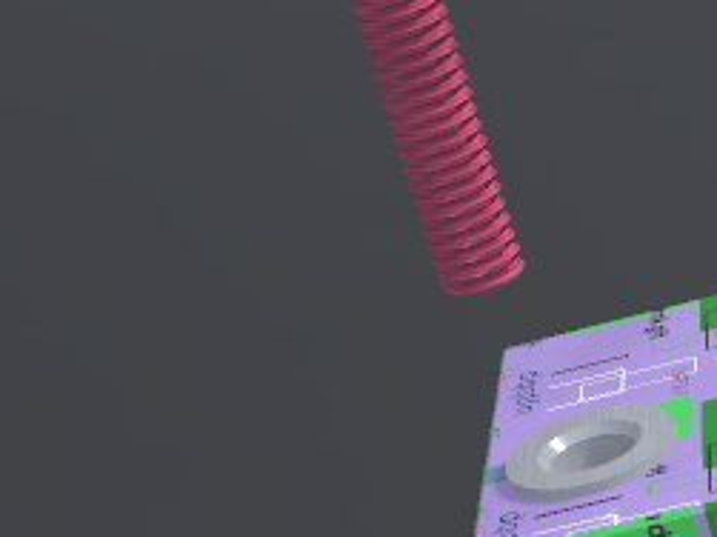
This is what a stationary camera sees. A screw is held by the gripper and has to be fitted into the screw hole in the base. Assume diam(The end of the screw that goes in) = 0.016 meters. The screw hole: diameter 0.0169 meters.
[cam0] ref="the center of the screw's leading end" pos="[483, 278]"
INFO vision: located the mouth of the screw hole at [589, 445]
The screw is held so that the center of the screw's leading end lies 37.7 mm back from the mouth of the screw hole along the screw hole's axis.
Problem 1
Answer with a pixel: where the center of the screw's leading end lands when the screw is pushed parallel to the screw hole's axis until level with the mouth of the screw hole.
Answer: [544, 461]

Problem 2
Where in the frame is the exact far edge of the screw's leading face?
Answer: [480, 267]

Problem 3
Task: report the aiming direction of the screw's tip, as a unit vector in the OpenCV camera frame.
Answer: [0.24, 0.85, 0.47]

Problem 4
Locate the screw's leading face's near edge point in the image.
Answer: [487, 290]

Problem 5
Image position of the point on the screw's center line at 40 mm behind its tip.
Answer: [417, 66]

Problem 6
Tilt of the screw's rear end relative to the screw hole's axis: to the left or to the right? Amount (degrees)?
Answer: Right, 1°

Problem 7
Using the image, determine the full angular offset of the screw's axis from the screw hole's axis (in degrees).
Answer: 2°
